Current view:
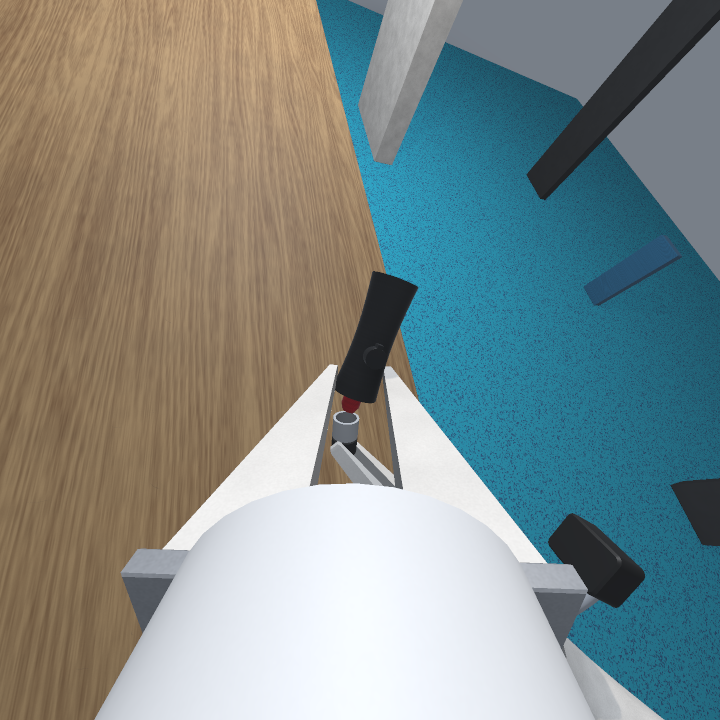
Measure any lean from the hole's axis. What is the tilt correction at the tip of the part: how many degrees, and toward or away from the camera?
10° away from the camera
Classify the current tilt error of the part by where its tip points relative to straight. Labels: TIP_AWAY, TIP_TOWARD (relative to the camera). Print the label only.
TIP_TOWARD
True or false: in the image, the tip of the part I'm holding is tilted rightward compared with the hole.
False
